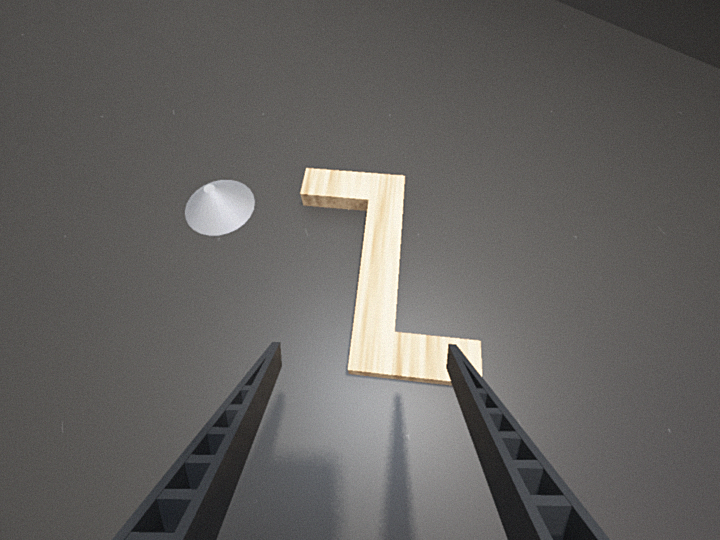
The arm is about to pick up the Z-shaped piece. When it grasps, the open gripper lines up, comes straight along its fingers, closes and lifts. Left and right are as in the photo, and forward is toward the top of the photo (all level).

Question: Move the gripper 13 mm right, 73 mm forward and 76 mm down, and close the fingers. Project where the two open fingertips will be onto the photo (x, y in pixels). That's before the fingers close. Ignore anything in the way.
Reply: (334, 271) and (428, 272)

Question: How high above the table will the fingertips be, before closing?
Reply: 14 mm

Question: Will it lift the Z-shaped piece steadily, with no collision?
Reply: Yes.
